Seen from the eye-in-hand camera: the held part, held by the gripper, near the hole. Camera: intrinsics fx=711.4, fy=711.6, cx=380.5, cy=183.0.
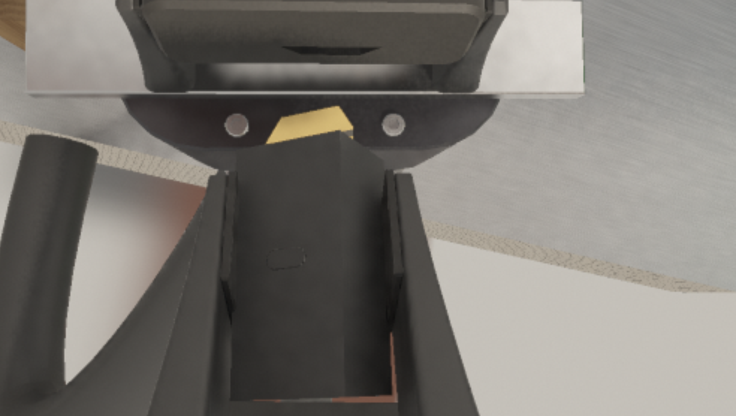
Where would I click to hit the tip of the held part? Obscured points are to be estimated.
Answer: (312, 113)
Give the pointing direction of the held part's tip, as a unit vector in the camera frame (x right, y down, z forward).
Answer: [-0.03, -0.96, 0.29]
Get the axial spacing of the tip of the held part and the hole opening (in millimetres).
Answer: 12
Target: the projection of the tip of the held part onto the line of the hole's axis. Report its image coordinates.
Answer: (332, 123)
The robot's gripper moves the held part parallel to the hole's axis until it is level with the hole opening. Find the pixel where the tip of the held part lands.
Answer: (311, 38)
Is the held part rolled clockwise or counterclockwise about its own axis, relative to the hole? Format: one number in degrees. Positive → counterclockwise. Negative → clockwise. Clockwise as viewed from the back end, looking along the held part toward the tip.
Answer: 28.9
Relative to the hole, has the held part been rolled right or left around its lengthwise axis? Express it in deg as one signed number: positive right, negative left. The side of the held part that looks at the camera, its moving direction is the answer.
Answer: -28.9
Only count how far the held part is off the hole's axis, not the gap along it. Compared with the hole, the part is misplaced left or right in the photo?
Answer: Left
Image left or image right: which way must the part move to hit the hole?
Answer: Image right
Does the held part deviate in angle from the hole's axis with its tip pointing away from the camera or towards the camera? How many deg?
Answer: 3.7° away
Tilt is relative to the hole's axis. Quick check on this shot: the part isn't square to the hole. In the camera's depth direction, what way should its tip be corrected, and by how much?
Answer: Toward the camera, 3.7°
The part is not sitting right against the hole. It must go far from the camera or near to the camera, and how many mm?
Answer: Far from the camera, by 4 mm.
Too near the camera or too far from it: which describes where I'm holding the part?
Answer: Too near the camera.
